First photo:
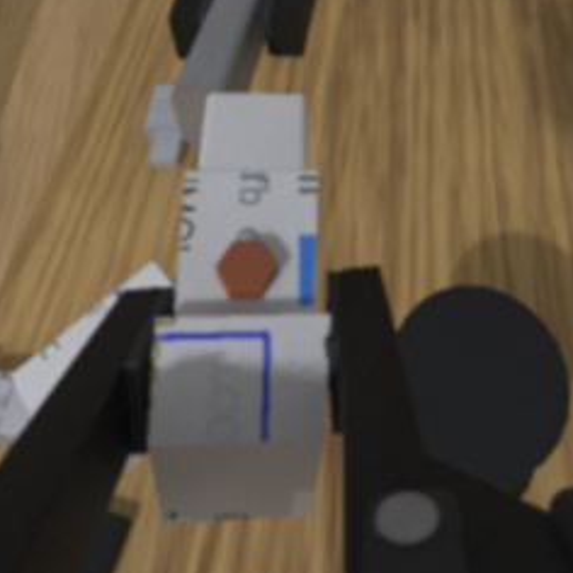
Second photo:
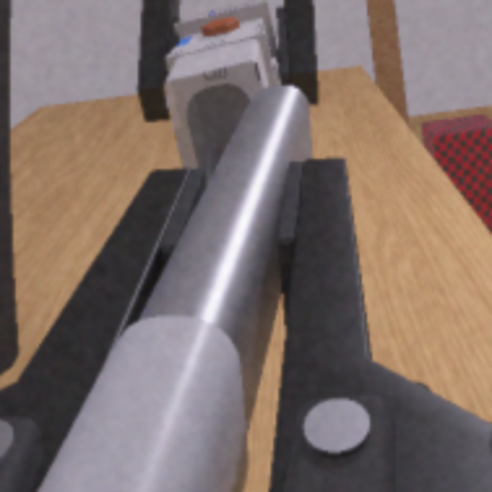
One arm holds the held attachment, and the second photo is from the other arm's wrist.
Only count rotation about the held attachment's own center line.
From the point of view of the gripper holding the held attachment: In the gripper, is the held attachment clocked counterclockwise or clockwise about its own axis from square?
Clockwise

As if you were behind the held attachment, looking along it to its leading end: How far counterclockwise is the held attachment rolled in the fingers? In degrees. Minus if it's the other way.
-8

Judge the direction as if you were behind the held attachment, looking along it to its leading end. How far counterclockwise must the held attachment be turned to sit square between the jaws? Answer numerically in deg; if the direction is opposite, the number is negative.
+8
